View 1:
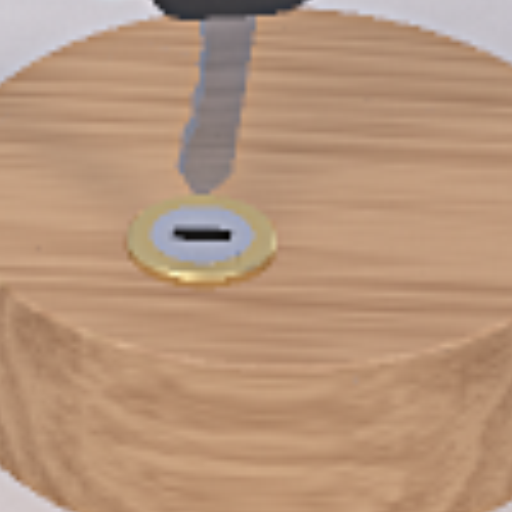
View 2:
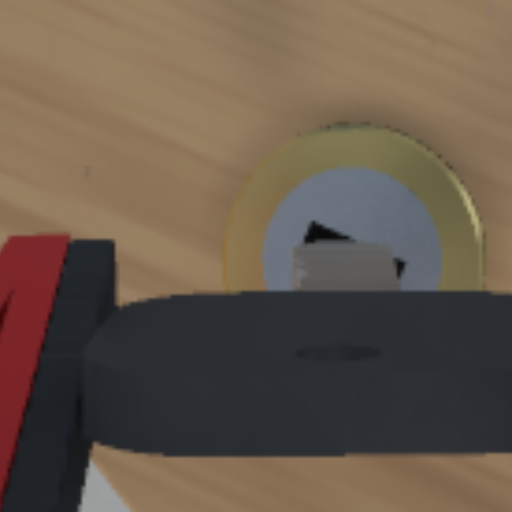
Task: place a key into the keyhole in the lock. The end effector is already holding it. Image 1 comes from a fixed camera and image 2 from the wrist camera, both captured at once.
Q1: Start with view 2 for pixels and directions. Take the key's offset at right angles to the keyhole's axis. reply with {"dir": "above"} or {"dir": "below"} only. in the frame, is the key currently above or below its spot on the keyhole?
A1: {"dir": "above"}
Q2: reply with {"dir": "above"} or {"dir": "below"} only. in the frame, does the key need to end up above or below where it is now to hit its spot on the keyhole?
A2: {"dir": "below"}
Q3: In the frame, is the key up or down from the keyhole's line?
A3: It's up from the line in the frame.
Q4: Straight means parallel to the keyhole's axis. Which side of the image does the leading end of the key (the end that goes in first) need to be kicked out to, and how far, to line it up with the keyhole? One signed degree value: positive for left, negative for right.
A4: -7°
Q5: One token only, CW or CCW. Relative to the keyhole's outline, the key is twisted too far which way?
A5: CCW
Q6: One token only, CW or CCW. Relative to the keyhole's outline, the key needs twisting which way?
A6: CW
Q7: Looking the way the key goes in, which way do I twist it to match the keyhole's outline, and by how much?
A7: Clockwise, 23°
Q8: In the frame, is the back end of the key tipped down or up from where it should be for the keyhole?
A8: down
